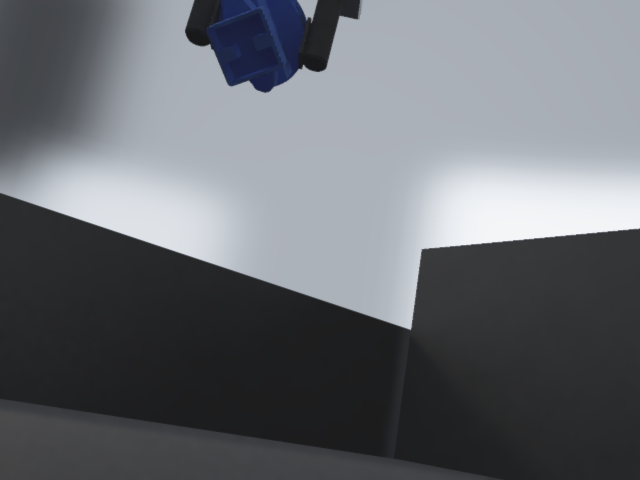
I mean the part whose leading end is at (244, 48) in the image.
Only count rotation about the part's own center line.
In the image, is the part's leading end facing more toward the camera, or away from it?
toward
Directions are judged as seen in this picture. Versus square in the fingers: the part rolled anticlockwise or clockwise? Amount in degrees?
anticlockwise, 31 deg
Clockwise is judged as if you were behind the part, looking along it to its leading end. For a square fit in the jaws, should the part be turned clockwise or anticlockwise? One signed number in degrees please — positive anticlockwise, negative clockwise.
31
